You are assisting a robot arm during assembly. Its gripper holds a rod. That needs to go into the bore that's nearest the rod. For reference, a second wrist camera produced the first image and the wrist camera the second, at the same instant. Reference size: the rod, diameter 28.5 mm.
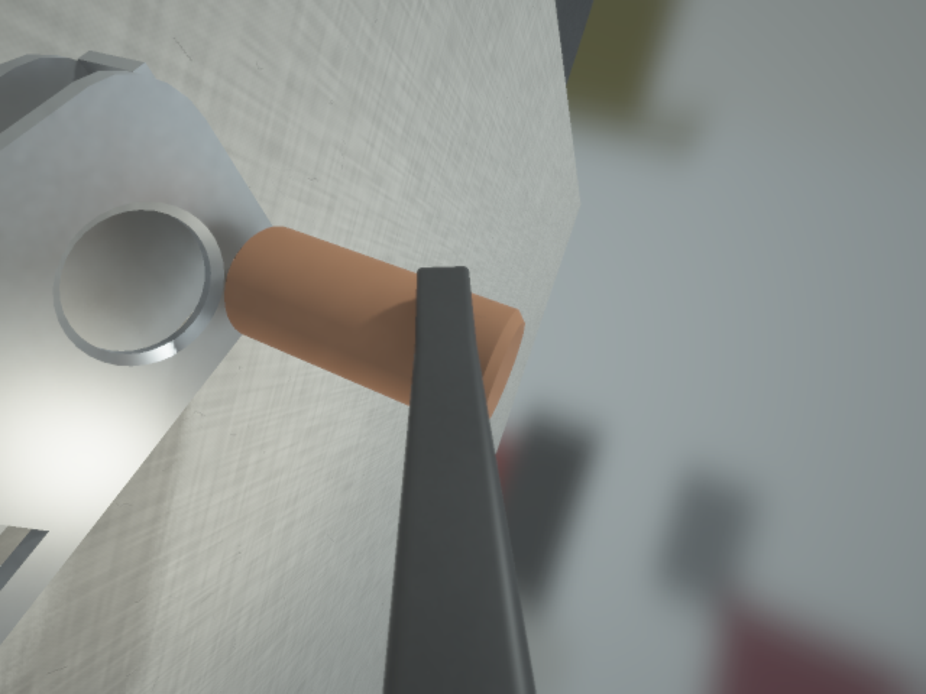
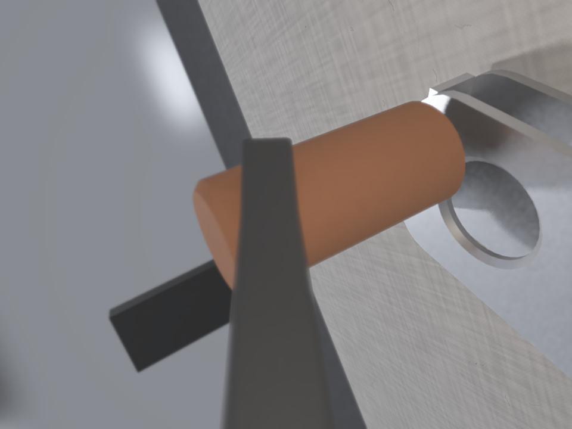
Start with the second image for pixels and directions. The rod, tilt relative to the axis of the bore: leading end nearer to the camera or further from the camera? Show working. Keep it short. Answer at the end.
If it were straight, the rod would be seen about 52° from end-on
It's seen about 50° from end-on
Its rear end leans 52 - 50 = 2° nearer to the camera, so its leading end points further from the camera
So: further
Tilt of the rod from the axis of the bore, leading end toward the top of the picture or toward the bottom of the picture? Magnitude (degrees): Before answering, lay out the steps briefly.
Leading end at (427, 150)
50 mm back along its center line: (268, 219)
If it were straight, that would be at (269, 227)
The difference has a component of 6.2 px toward the top of the picture
At about 4.21 px/mm, that's 6.2 / 4.21 = 1.5 mm
Its rear end leans asin(1.5 / 50) = 2° that way, so its leading end points toward the bottom of the picture
So: 2 degrees down
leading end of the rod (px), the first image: (264, 280)
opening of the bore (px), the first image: (153, 287)
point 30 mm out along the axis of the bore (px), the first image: (269, 333)
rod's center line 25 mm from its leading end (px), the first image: (351, 314)
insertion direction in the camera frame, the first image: [-0.91, -0.33, 0.26]
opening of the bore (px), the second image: (483, 214)
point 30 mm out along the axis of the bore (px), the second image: (399, 262)
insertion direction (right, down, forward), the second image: [0.86, -0.41, 0.30]
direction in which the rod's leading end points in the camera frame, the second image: [0.86, -0.38, 0.34]
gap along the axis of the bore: 7.0 mm
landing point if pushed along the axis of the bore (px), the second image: (446, 141)
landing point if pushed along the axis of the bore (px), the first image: (242, 272)
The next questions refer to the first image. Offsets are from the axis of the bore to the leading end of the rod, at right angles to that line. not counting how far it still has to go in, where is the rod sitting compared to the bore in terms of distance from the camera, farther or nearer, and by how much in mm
farther, 20.3 mm
